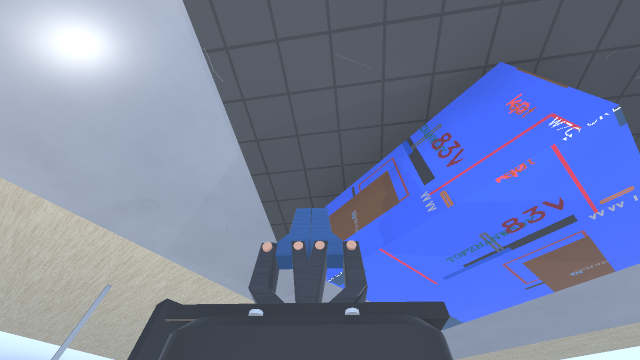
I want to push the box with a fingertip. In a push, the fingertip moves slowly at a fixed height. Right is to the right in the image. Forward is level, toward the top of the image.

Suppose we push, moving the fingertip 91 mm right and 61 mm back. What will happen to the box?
It slides, and turns counterclockwise by about 25° (seen from above).

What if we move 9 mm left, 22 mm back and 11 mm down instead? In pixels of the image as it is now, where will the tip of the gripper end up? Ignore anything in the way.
(301, 225)

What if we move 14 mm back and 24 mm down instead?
(313, 203)

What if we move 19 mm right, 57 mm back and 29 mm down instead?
(337, 237)
